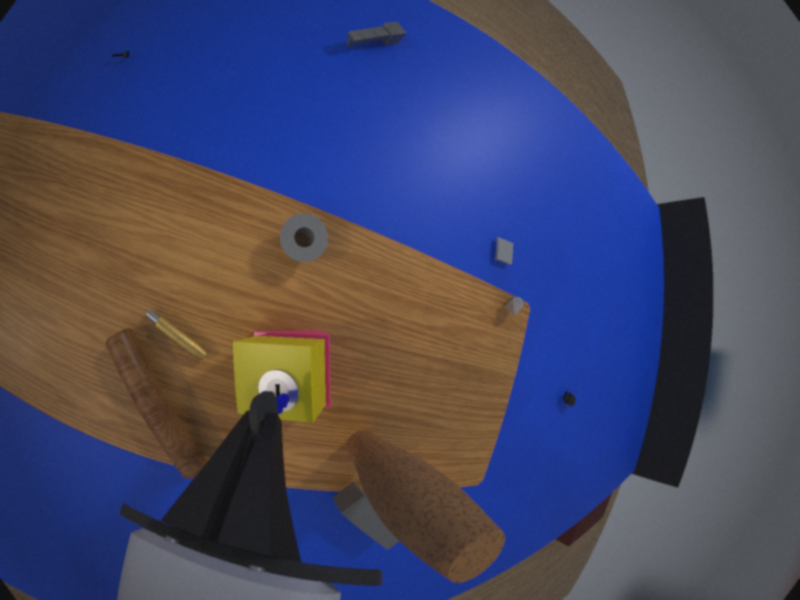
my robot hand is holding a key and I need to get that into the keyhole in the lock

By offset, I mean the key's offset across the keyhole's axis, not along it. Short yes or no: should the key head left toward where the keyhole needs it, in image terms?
Yes

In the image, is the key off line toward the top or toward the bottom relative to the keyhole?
Toward the bottom
